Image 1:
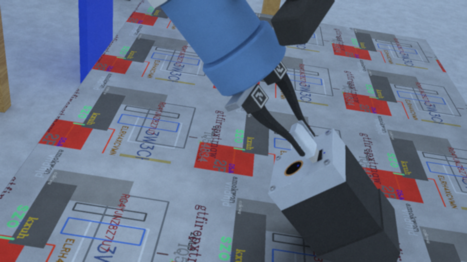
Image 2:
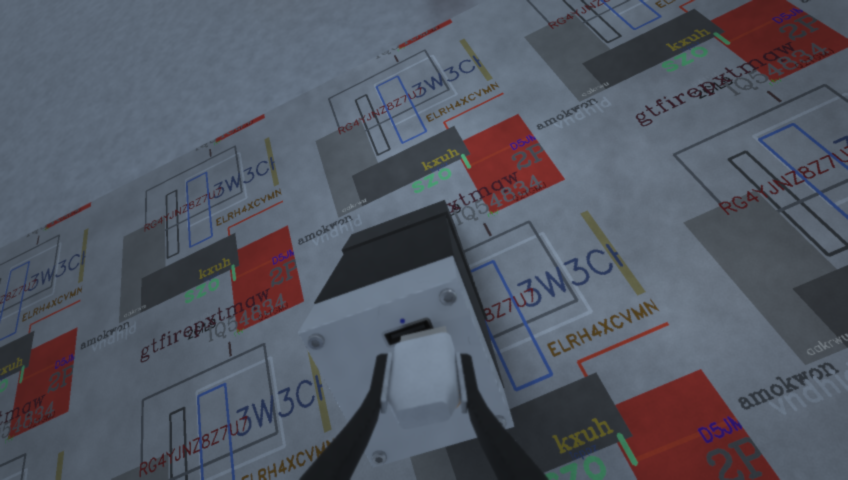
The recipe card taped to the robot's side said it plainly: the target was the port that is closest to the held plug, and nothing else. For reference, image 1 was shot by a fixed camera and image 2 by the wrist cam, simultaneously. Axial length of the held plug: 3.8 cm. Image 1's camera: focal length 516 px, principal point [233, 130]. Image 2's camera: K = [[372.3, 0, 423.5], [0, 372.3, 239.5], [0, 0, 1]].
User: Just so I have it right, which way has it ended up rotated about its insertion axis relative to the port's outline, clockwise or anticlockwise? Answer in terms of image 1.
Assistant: Clockwise

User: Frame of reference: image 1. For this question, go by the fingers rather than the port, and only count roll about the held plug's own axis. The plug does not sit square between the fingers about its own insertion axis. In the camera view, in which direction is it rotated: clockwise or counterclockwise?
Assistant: Counterclockwise

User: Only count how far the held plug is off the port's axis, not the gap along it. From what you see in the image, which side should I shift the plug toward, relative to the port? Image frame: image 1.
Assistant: The right

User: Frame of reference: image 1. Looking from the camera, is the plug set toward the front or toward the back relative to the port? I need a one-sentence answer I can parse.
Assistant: It is set toward the front.

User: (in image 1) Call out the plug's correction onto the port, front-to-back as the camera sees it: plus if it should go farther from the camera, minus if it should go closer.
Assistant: +5.2 mm

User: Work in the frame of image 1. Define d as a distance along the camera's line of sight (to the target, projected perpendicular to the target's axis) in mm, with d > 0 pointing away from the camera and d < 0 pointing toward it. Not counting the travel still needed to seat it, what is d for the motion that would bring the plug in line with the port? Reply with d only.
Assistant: 5.2
